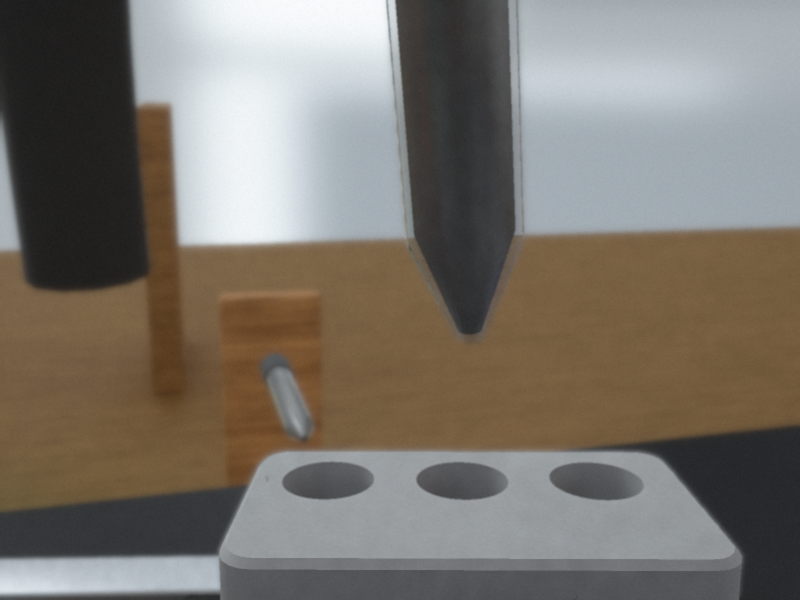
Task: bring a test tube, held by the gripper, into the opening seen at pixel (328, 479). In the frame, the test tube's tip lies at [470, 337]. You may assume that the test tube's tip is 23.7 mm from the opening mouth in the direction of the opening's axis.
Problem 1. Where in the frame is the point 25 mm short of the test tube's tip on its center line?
[455, 70]

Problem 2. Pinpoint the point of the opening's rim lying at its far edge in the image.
[331, 461]

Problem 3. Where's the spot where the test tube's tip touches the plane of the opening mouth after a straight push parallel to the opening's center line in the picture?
[466, 562]

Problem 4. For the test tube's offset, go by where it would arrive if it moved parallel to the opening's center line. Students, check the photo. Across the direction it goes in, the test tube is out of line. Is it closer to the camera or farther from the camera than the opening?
Closer

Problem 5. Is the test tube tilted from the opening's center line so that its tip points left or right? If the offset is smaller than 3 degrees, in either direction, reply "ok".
Right

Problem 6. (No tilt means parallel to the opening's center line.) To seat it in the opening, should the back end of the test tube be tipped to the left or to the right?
right

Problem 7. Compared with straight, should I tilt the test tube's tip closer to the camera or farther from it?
Closer to the camera.

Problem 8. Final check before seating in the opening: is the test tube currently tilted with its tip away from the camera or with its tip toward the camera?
It is tilted with its tip 10.6° away from the camera.
